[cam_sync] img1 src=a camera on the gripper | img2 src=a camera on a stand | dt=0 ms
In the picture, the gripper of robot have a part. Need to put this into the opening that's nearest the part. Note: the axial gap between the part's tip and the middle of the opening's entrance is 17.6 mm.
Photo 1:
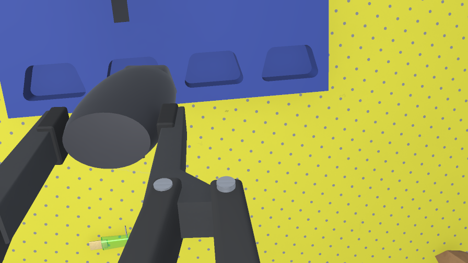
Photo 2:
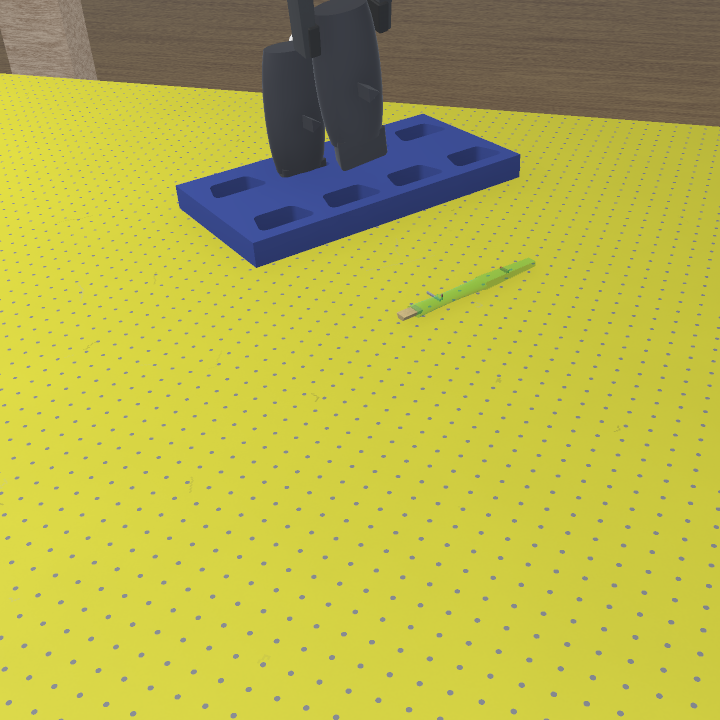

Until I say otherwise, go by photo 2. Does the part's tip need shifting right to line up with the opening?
No
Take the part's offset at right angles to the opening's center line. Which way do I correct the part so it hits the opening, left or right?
left
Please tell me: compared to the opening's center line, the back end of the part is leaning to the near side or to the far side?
Near side
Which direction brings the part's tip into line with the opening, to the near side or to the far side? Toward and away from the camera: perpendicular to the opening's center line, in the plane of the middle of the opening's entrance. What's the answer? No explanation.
Near side
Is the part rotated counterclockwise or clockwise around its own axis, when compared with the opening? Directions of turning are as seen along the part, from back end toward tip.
Clockwise
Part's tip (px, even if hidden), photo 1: (147, 79)
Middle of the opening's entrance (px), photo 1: (134, 75)
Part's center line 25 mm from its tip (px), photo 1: (137, 94)
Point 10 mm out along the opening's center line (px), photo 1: (132, 78)
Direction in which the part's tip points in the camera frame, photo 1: [-0.01, -0.36, 0.93]
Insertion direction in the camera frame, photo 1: [-0.12, -0.29, 0.95]
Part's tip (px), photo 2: (359, 158)
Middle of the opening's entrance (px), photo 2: (348, 194)
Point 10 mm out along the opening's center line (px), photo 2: (347, 176)
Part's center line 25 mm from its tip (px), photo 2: (353, 112)
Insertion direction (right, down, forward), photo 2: [0.06, 0.83, 0.56]
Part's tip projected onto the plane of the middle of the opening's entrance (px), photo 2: (361, 190)
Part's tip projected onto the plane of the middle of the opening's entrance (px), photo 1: (149, 73)
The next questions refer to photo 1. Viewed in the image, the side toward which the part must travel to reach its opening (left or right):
Left
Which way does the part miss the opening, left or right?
right
